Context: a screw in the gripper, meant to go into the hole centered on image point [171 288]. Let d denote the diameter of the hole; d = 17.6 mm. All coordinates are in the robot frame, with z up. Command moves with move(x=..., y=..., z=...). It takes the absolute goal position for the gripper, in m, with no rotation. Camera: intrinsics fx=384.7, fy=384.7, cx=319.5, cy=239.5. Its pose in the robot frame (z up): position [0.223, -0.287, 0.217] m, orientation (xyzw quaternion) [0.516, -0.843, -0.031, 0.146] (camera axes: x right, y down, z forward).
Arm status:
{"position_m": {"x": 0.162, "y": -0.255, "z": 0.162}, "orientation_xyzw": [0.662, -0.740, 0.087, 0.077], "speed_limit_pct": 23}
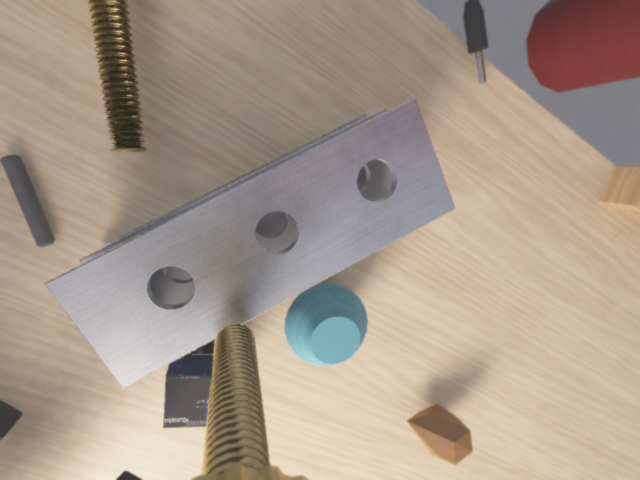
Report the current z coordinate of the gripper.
0.162
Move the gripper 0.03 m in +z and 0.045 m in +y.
move(x=0.162, y=-0.210, z=0.192)
